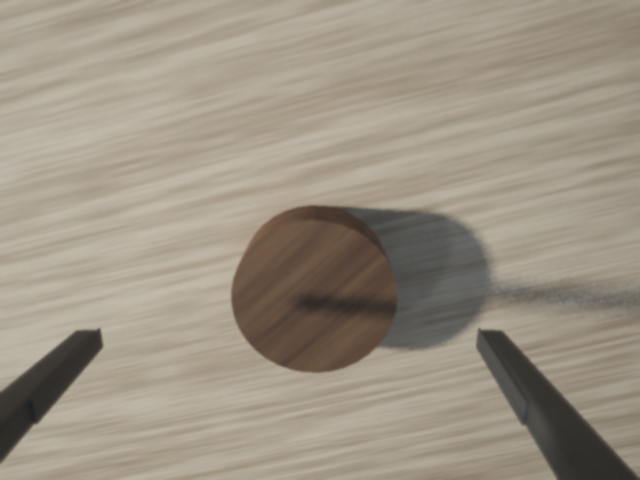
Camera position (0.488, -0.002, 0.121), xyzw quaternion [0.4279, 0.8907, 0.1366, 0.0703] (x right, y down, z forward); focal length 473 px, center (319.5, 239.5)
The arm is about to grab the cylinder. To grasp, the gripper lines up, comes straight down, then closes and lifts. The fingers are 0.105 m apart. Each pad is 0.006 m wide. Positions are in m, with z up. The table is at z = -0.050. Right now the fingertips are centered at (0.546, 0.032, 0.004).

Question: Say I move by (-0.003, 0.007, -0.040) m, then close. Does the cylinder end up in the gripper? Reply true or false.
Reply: true

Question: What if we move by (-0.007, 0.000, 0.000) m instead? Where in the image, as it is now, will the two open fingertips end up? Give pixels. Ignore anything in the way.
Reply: (115, 319) and (495, 319)

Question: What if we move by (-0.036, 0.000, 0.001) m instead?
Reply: (171, 243) and (577, 242)

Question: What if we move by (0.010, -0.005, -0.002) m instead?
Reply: (72, 349) and (436, 350)
